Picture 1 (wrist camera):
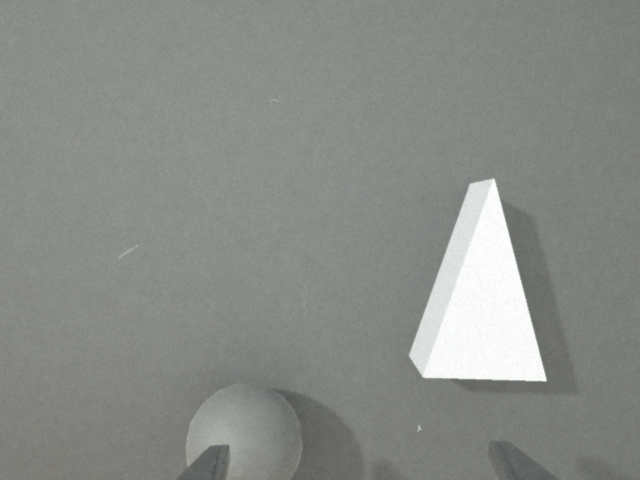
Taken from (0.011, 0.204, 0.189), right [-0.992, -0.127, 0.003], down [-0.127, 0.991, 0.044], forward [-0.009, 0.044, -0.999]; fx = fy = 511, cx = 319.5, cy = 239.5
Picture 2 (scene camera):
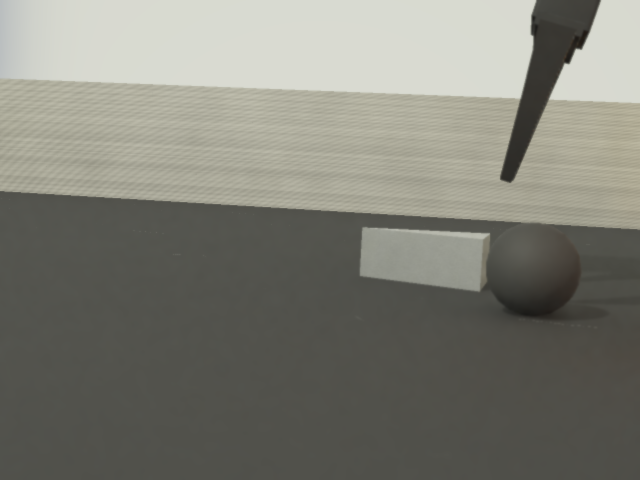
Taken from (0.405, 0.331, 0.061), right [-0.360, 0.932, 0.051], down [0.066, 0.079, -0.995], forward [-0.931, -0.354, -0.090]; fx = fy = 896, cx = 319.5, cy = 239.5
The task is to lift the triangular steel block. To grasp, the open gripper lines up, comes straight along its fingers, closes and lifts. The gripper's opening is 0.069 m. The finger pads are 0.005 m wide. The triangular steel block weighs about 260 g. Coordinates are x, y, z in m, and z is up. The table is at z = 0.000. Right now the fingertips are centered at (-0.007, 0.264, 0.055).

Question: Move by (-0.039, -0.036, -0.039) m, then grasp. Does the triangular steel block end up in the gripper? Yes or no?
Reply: Yes
